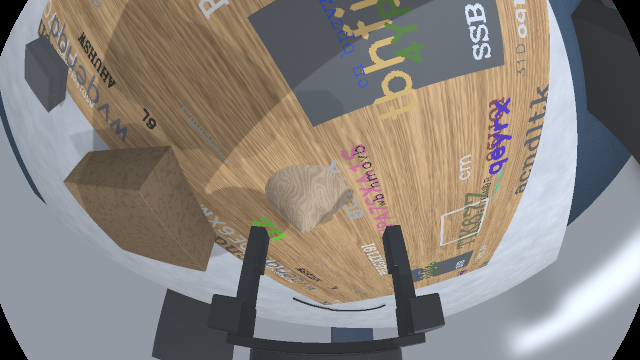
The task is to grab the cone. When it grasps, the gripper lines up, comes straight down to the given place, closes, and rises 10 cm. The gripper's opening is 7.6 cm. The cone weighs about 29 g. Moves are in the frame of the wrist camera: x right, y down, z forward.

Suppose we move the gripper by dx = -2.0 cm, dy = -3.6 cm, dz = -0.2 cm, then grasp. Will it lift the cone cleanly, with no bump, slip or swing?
No.
